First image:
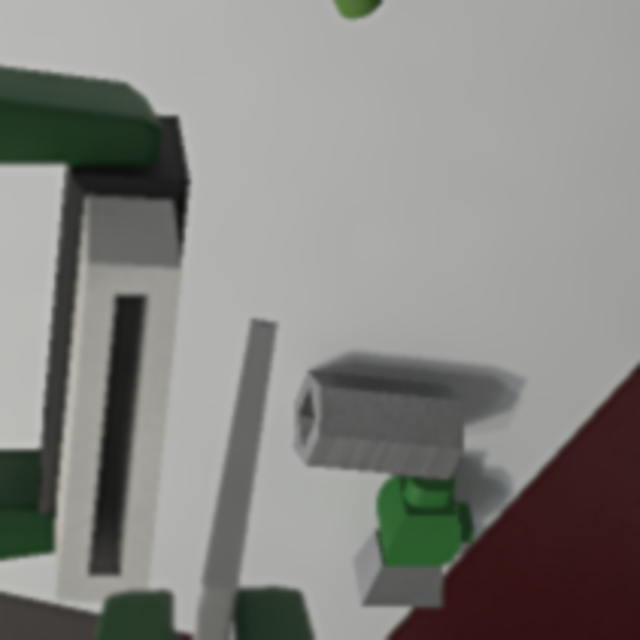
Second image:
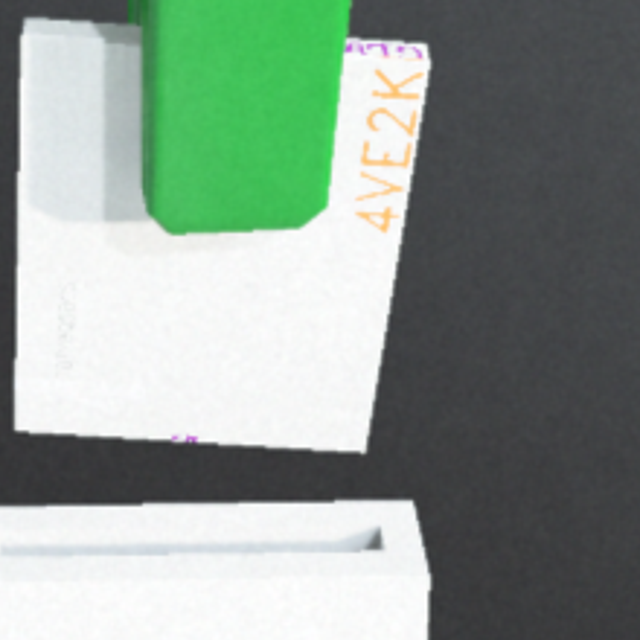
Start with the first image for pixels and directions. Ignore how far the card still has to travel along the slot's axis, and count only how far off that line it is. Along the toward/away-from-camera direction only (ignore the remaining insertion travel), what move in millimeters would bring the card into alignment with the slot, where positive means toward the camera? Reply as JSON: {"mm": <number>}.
{"mm": 2.2}

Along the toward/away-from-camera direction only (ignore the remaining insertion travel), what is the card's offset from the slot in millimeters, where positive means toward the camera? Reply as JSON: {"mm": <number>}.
{"mm": -2.2}

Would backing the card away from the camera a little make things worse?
Yes

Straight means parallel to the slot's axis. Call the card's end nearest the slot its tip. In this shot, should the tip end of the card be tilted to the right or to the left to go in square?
It should be tilted to the left.

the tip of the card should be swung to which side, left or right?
left

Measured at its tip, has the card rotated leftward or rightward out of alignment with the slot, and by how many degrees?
Rightward, 12°

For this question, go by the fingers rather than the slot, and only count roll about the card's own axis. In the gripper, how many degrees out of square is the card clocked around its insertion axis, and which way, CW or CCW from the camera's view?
7° CW

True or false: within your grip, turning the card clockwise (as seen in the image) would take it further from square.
True

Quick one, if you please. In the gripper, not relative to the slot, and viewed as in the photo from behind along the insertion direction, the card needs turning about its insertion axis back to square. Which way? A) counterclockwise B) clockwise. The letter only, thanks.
A

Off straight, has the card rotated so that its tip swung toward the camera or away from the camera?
Toward the camera

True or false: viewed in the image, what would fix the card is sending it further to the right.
False

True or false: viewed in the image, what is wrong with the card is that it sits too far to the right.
True
